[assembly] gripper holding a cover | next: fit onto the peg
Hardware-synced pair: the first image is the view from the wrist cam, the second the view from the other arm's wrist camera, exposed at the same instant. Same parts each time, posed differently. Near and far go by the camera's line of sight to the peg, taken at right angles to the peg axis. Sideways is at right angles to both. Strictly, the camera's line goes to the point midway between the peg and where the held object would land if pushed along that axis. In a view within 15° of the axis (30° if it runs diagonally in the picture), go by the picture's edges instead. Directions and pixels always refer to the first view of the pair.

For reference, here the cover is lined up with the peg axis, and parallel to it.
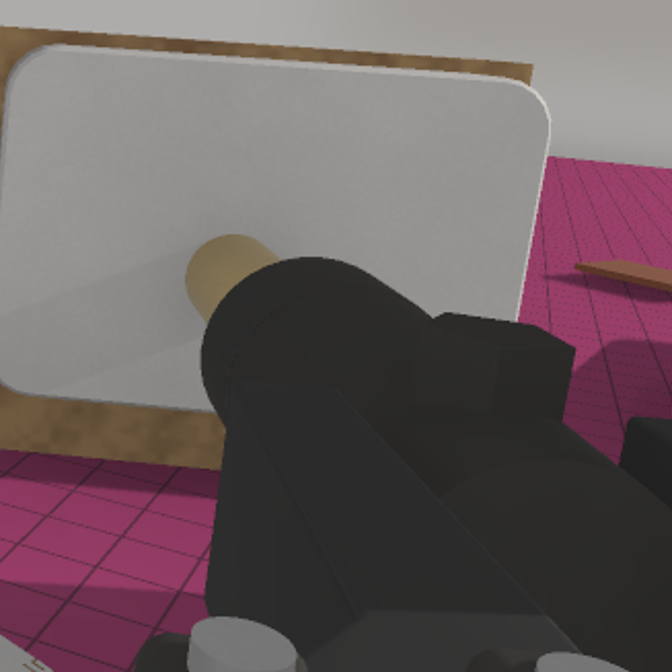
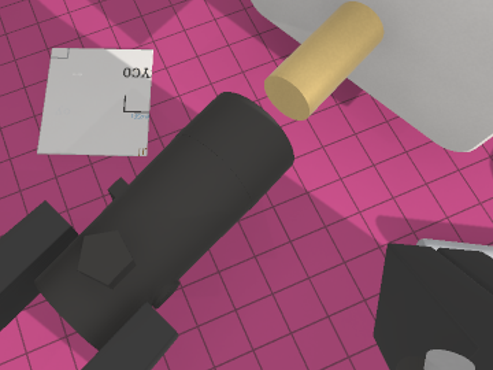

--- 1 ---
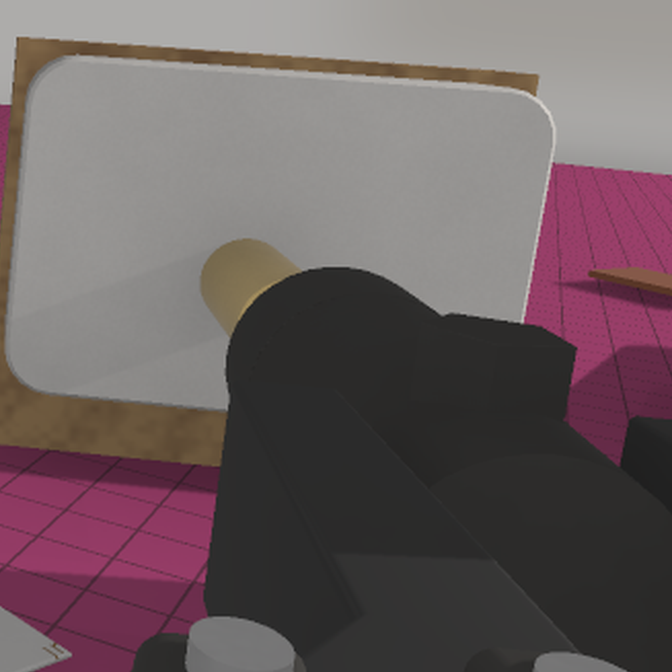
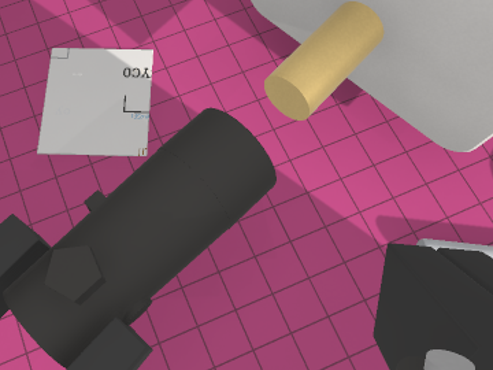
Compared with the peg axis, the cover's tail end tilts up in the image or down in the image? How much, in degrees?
up, 1°
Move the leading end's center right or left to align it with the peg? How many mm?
left, 0.4 mm
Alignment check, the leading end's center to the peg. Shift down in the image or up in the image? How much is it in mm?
down, 0.5 mm
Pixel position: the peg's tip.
[290, 330]
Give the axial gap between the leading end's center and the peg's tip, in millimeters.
20.6 mm

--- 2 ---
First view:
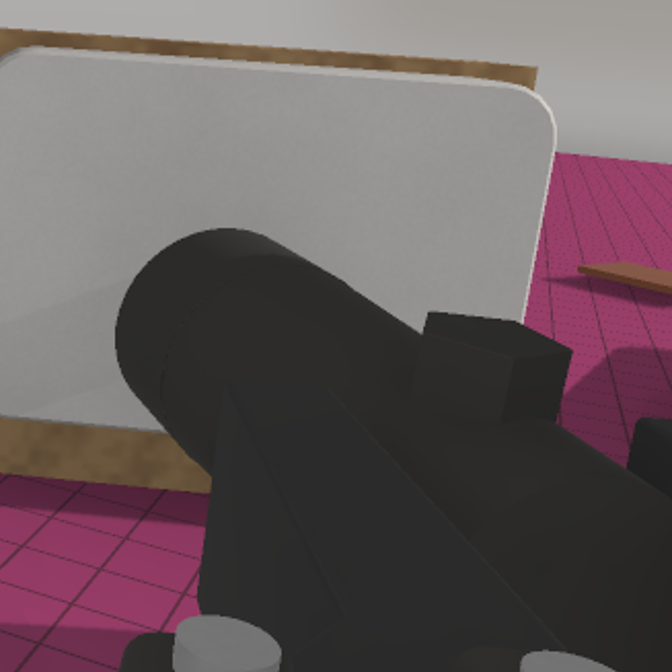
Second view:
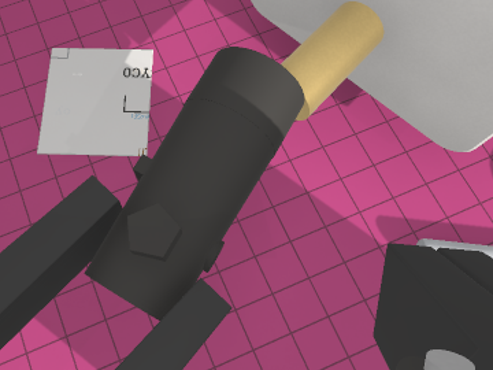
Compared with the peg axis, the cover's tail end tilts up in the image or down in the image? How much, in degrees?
down, 4°
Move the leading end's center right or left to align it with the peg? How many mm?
right, 7.7 mm
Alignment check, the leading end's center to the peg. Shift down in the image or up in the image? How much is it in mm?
down, 4.5 mm
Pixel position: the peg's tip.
[266, 355]
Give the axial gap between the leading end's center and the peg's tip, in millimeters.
3.2 mm

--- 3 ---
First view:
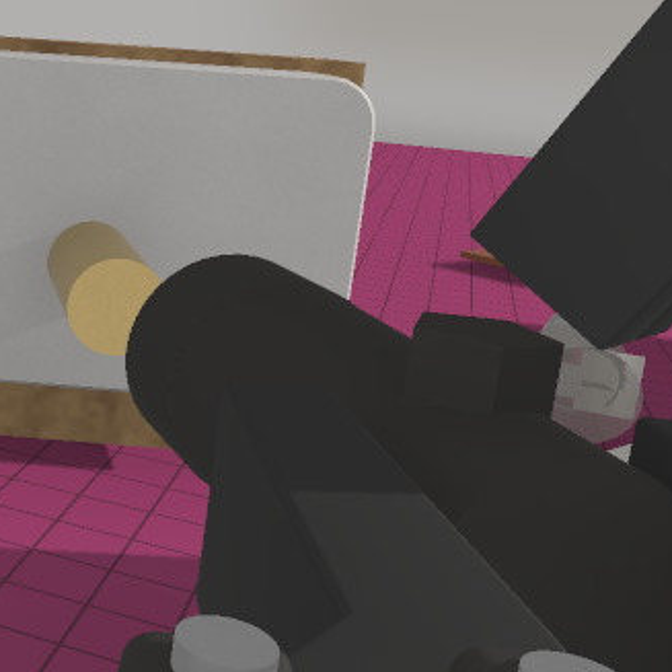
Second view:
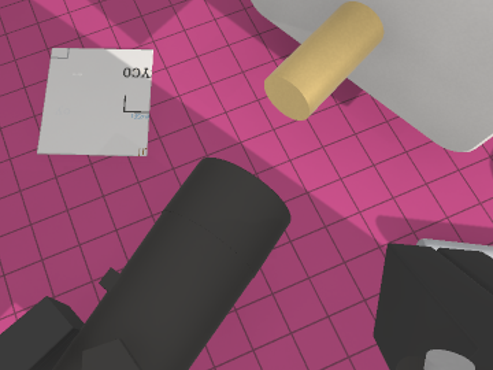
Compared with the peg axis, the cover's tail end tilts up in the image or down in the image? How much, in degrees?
0°
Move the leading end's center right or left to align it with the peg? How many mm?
left, 9.8 mm
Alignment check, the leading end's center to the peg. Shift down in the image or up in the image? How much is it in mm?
down, 1.0 mm
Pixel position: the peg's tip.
[117, 307]
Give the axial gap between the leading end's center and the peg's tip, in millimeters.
28.9 mm

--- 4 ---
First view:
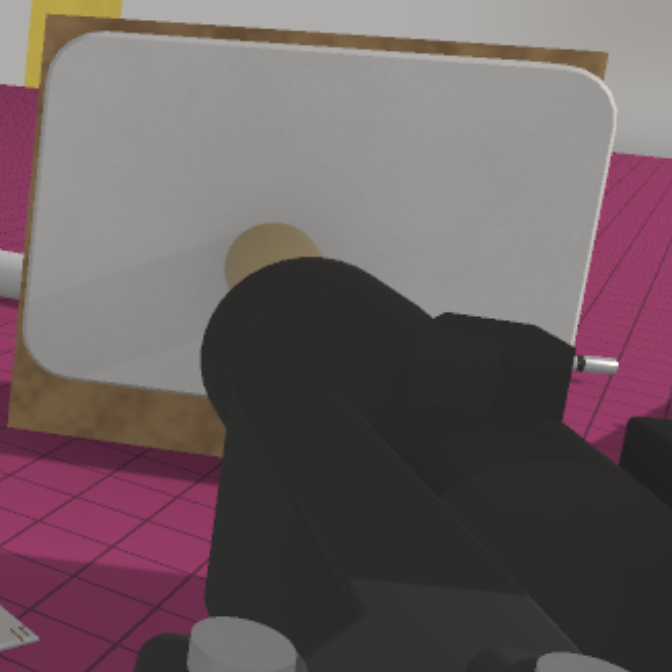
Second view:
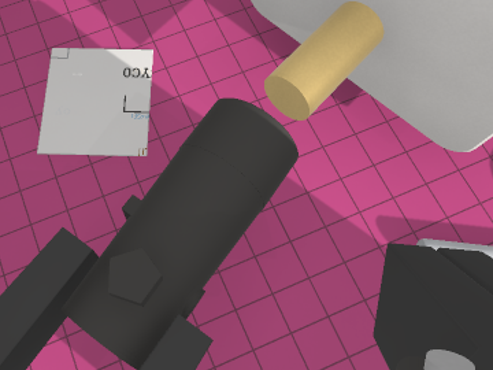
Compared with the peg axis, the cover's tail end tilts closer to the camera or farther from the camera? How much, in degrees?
farther, 4°
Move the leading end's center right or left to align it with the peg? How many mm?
right, 1.3 mm
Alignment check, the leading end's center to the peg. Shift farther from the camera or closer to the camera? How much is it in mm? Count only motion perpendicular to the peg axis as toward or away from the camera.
closer, 2.0 mm
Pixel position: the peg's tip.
[296, 316]
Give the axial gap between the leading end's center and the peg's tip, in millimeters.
12.7 mm
